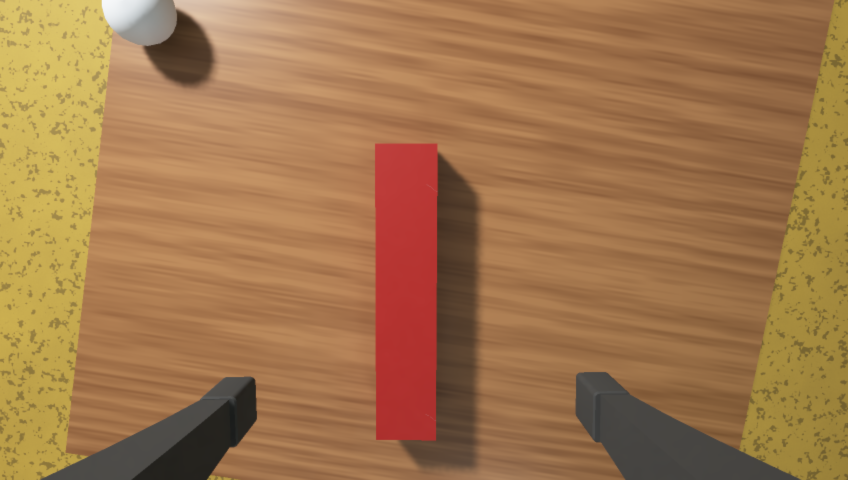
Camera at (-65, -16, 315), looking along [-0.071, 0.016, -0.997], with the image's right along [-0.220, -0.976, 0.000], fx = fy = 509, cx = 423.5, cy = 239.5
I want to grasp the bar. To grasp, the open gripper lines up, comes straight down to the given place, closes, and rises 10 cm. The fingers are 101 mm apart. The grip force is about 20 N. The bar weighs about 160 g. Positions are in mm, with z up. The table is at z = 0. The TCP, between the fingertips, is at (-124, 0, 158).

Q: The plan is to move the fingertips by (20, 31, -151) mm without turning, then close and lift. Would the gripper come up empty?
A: No
